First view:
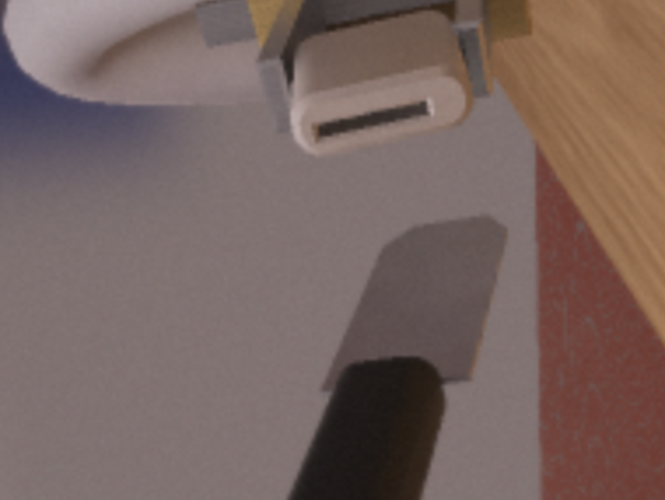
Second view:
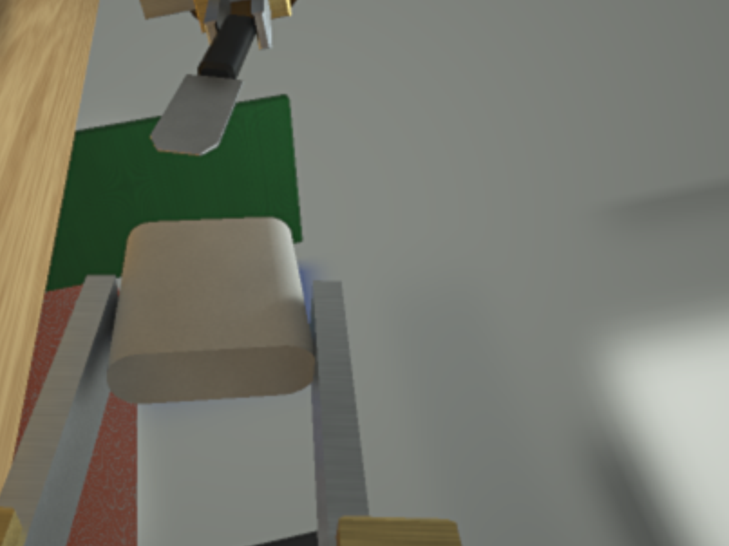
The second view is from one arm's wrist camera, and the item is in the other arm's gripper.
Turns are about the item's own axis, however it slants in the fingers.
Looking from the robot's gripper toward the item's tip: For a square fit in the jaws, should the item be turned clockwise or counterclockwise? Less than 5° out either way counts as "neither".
Clockwise

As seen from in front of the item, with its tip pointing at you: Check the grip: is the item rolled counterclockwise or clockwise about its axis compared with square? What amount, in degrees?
14° clockwise

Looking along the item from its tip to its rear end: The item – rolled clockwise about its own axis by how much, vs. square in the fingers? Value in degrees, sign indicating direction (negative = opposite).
14

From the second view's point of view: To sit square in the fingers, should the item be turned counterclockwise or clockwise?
Counterclockwise
